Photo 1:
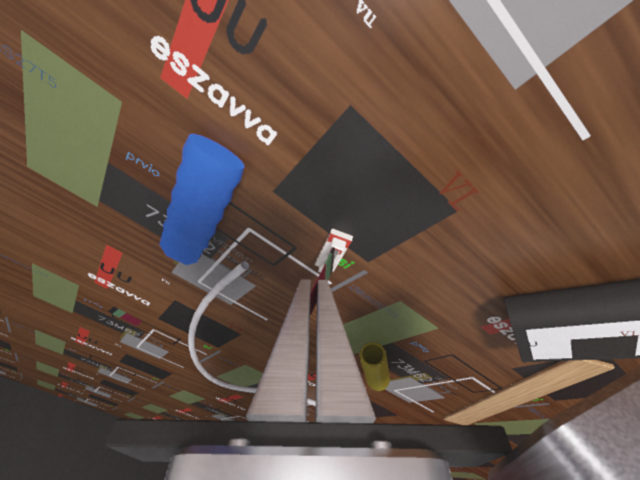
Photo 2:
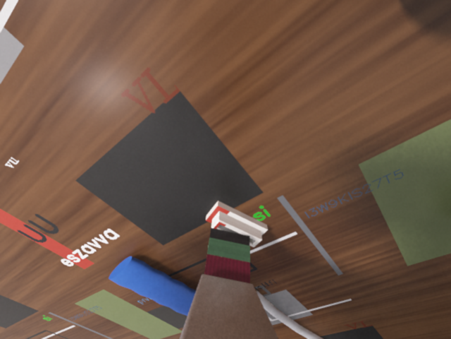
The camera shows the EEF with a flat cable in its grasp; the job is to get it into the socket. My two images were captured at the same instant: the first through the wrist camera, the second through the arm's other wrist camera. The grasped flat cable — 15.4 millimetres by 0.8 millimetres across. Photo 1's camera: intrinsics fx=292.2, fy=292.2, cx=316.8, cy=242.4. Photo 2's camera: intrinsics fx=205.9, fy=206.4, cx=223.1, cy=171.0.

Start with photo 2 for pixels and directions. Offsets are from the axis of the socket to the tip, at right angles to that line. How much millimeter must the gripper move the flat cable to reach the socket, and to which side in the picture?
2.6 mm to the right

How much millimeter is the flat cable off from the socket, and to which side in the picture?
2.6 mm to the left

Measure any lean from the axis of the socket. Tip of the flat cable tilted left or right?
Right

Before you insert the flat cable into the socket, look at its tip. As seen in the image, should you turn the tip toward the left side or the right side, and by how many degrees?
The left side, 3 degrees

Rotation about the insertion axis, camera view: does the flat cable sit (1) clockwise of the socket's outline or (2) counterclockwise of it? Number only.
2

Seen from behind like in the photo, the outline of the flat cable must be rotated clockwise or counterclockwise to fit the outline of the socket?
clockwise

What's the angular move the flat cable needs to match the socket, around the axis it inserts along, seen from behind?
16 degrees clockwise

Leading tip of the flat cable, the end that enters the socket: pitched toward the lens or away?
Toward the lens

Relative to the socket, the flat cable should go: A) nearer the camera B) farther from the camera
B
